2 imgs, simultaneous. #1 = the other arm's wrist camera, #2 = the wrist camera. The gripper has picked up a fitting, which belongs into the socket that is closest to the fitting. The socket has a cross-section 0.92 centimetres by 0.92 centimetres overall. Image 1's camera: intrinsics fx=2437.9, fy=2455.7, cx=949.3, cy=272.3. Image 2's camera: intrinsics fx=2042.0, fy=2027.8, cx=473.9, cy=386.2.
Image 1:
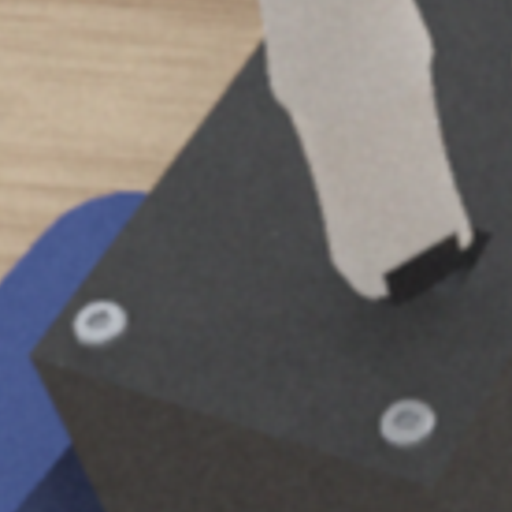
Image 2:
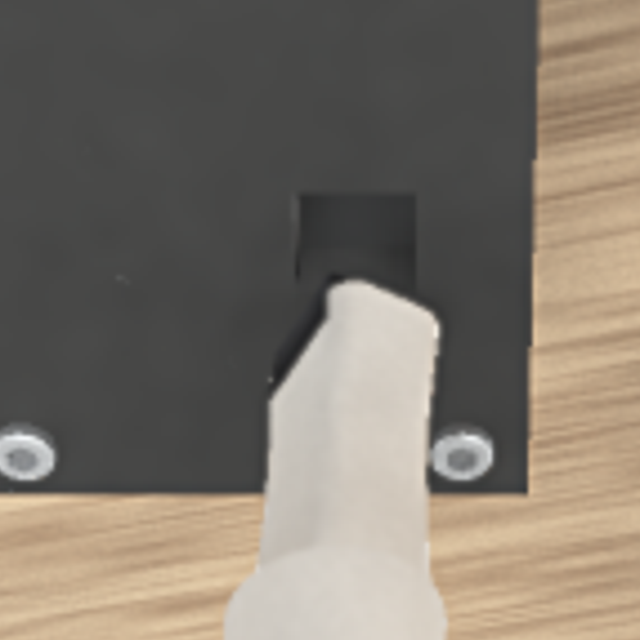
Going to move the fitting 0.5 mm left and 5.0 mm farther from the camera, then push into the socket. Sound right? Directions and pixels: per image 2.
Not yet. That move goes the wrong way. Twist the fitting 30 degrees counterclockwise, as seen from its tail end. Move the fitting 0.5 mm left and 5.0 mm closer to the camera. Then slide it straight in.
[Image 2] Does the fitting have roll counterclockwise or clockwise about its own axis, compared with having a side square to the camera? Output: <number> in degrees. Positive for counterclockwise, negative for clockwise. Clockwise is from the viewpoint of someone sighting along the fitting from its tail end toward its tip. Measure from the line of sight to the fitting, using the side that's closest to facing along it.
-25
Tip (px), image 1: (411, 279)
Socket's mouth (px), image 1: (435, 253)
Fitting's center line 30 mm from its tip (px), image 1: (357, 84)
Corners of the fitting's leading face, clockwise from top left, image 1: (380, 277), (418, 255), (442, 281), (404, 304)
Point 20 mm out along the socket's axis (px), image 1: (403, 128)
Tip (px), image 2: (357, 308)
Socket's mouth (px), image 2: (354, 243)
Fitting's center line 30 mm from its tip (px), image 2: (337, 595)
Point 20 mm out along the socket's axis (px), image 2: (341, 419)
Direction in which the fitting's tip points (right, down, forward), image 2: [0.00, -0.66, 0.76]
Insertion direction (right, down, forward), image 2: [0.00, -0.66, 0.76]
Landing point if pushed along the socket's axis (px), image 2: (358, 295)
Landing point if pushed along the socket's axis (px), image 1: (414, 289)
